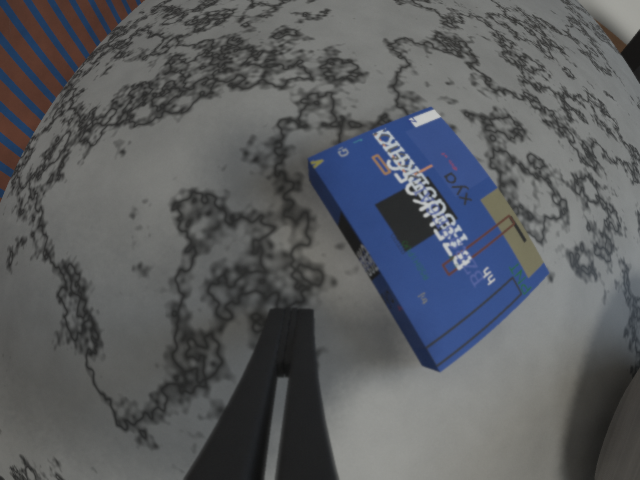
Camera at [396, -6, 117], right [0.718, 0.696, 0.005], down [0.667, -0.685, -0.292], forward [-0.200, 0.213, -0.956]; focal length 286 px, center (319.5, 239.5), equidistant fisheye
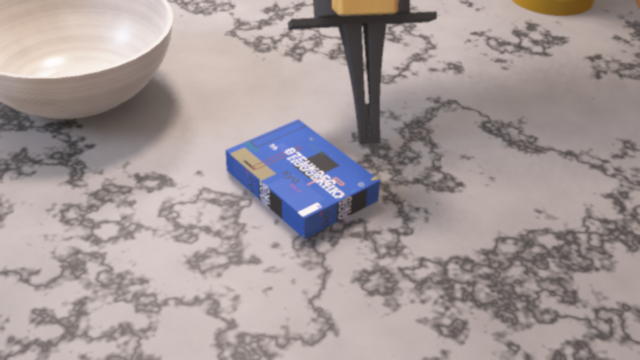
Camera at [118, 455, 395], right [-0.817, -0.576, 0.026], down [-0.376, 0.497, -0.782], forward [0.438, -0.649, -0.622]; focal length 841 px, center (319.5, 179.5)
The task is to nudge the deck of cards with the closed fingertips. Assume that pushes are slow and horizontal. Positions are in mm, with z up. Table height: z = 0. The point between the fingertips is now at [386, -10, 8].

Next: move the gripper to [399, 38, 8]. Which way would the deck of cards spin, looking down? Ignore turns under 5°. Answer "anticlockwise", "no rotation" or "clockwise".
no rotation

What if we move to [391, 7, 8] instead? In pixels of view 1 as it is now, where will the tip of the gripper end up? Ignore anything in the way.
[333, 290]

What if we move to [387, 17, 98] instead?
[412, 86]
